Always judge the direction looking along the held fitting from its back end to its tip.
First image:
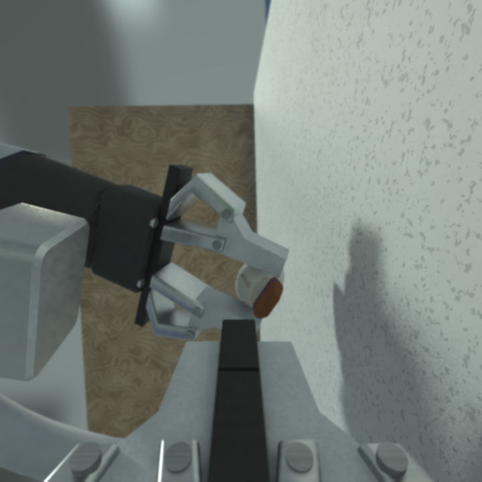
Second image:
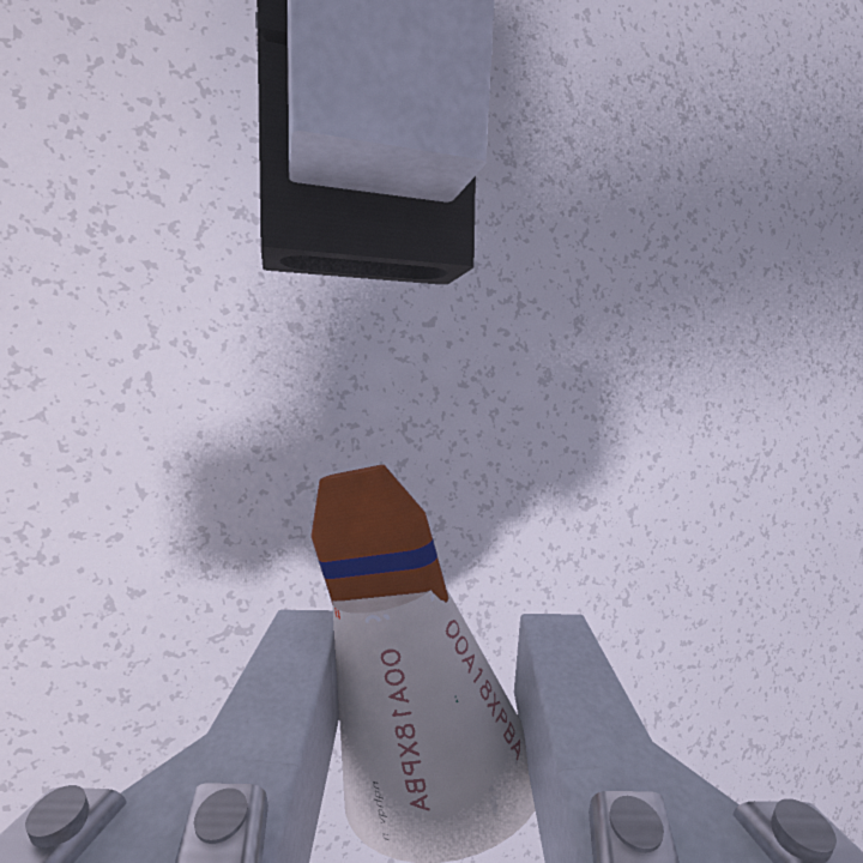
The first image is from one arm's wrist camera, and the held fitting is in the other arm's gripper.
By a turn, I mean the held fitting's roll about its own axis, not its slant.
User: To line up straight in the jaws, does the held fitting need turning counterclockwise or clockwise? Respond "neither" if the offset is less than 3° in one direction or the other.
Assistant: clockwise
